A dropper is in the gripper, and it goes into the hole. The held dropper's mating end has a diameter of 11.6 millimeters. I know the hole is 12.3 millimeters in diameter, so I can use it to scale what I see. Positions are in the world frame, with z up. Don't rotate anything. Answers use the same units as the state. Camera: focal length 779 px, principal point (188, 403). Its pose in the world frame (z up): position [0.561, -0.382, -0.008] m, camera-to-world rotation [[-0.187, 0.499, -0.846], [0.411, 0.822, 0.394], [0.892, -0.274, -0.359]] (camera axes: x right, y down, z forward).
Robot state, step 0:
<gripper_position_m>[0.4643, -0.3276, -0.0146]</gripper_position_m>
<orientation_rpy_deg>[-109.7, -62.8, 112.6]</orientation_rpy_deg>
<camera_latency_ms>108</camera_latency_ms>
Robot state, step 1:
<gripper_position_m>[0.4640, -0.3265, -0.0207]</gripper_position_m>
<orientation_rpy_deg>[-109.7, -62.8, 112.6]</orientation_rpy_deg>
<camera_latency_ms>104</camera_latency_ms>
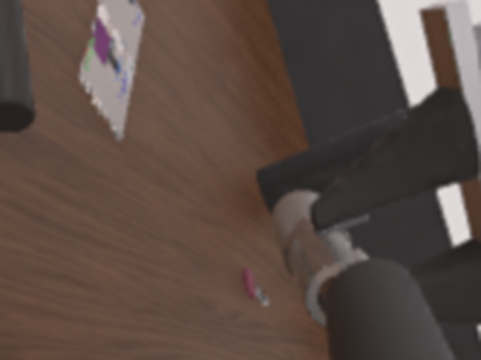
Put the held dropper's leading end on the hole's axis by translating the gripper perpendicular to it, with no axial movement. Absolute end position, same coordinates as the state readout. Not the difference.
[0.4653, -0.3142, -0.0274]
